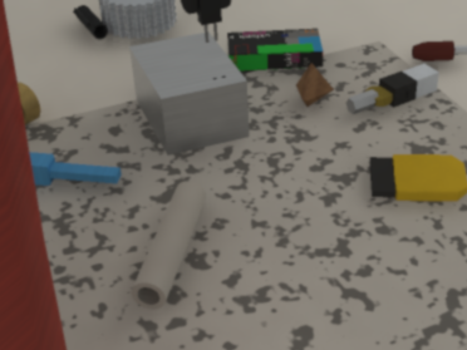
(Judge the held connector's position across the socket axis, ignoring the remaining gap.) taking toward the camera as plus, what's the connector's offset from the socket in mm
-2.8 mm
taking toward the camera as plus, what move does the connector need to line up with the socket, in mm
+2.8 mm
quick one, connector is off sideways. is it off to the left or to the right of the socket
to the left
